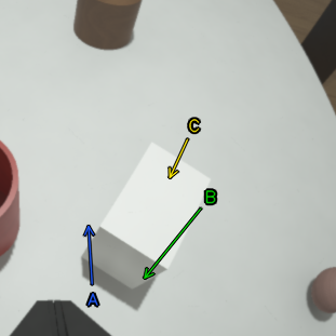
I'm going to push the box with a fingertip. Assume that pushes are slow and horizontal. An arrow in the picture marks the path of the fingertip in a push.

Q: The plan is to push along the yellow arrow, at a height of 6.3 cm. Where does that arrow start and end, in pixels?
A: From [187, 139] to [169, 177]

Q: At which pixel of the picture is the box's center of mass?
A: [142, 221]

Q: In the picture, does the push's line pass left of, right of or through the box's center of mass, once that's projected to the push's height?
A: Through it

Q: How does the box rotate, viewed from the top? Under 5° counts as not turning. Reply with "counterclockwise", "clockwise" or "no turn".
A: no turn
